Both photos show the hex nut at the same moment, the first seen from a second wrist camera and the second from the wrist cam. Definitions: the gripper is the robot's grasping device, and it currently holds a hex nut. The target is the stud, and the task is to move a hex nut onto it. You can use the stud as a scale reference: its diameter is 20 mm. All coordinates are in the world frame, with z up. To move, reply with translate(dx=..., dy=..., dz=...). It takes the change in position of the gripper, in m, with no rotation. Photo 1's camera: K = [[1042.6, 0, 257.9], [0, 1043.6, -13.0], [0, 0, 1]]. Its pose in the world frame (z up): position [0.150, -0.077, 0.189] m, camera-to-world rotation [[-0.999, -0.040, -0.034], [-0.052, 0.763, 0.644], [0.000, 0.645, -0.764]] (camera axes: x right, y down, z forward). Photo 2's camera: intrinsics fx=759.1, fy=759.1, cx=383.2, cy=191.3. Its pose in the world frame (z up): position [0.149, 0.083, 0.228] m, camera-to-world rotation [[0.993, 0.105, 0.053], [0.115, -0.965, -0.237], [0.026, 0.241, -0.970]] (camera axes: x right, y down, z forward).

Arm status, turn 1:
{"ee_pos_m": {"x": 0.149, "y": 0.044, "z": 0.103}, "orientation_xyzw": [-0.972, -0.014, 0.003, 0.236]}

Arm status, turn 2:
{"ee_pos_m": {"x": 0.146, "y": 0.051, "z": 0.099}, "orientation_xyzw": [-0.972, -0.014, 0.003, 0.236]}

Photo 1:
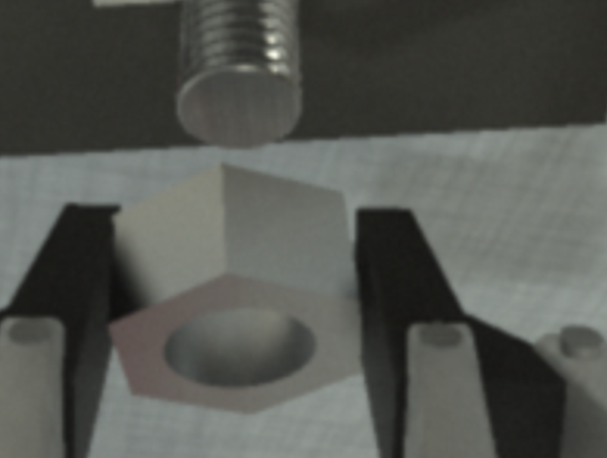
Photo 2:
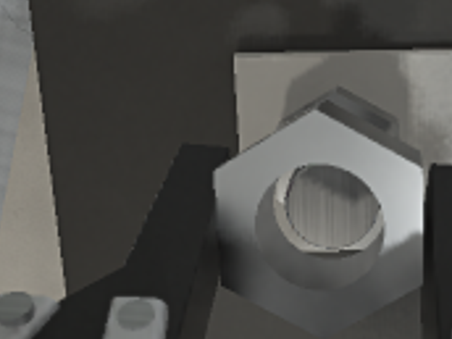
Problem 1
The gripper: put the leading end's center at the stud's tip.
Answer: translate(dx=0.000, dy=-0.006, dz=-0.020)
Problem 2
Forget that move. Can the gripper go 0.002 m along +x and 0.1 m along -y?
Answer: translate(dx=0.002, dy=-0.100, dz=0.000)
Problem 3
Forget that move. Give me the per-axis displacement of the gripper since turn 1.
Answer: {"x": -0.003, "y": 0.007, "z": -0.004}
